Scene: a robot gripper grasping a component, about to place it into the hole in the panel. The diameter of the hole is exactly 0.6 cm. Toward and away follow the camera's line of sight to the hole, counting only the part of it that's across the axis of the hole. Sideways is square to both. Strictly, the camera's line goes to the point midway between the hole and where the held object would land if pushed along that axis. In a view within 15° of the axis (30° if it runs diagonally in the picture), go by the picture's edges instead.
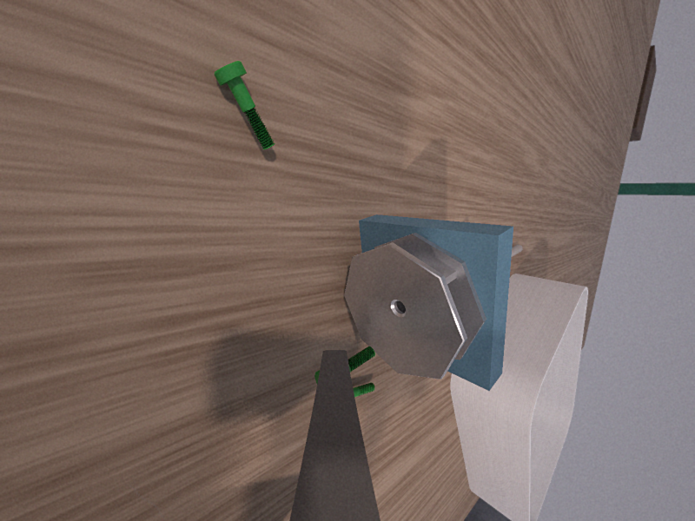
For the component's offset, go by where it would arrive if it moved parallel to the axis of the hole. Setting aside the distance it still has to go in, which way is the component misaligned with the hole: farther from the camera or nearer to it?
Farther
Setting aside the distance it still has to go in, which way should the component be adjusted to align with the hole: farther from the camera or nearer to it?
Nearer
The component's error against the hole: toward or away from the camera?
Away
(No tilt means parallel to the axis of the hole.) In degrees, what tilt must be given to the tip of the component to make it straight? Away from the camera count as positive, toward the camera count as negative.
+7°
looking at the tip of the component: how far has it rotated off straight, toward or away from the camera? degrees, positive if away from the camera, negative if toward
-7°
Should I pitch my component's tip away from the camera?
Yes.
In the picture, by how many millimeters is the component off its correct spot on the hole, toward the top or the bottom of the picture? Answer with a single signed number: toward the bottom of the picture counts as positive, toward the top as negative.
+8.1 mm
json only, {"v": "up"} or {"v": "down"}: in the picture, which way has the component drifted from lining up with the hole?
{"v": "down"}
